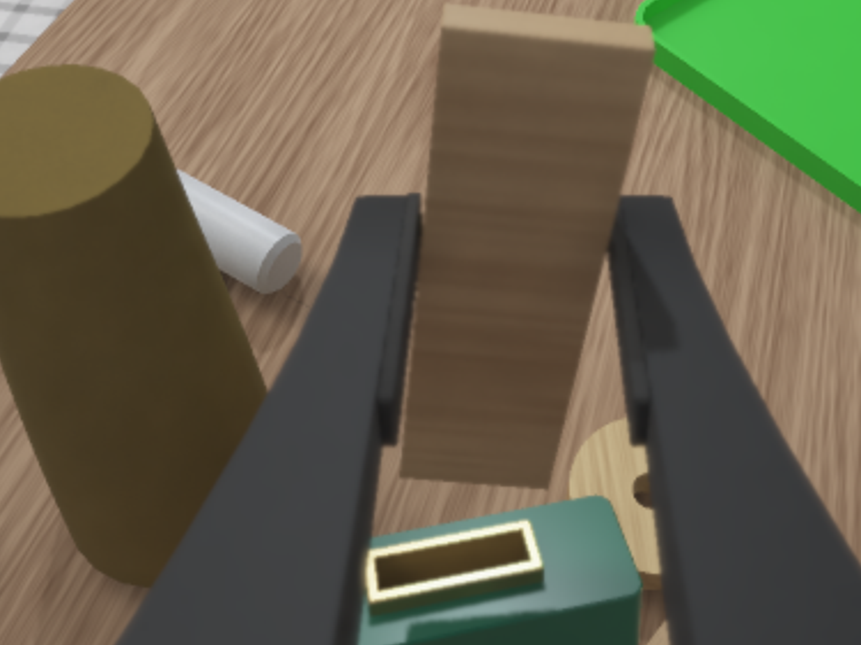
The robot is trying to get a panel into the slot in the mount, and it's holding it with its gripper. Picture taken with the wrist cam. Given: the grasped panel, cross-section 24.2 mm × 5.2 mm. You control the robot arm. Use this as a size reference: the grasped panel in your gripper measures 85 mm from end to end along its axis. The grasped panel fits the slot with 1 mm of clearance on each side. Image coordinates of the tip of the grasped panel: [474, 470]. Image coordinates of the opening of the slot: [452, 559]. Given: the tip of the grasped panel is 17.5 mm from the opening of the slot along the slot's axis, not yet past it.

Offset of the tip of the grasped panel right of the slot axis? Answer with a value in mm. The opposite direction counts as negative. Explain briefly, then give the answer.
Tip at [474, 470], slot at [452, 559]
Gap along the axis ≈ 17.5 mm
Pushed straight in, it lands at [478, 544]
Its miss has a component of 26.3 px right
Scale that way ≈ 5.88 px/mm
Offset = 26.3 / 5.88 = 4.5 mm
Final answer: 4.5
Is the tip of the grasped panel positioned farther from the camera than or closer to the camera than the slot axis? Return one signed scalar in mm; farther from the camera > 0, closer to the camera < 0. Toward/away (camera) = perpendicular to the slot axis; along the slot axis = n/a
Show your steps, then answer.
Tip at [474, 470], slot at [452, 559]
Gap along the axis ≈ 17.5 mm
Pushed straight in, it lands at [478, 544]
Its miss has a component of 12.7 px farther from the camera
Scale that way ≈ 4.84 px/mm
Offset = 12.7 / 4.84 = 2.6 mm
Final answer: 2.6
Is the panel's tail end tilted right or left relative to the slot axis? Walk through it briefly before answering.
Tip at [474, 470]
50 mm back along its center line: [511, 250]
If it were straight, that would be at [462, 213]
The difference has a component of 44.5 px right
At about 7.28 px/mm, that's 44.5 / 7.28 = 6.1 mm
Its tail end leans asin(6.1 / 50) = 7° that way, so its tip points left
Final answer: Right
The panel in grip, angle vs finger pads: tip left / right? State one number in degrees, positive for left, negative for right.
7
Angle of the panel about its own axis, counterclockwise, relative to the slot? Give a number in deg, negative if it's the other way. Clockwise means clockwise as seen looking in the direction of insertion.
-13
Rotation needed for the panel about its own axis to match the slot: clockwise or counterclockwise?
Counterclockwise
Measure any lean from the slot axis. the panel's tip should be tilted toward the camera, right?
yes
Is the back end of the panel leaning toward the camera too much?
Yes
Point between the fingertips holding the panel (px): [513, 212]
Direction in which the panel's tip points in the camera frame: [-0.12, 0.78, 0.61]
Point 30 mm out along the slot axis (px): [444, 427]
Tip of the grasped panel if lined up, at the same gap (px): [447, 485]
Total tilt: 12 degrees
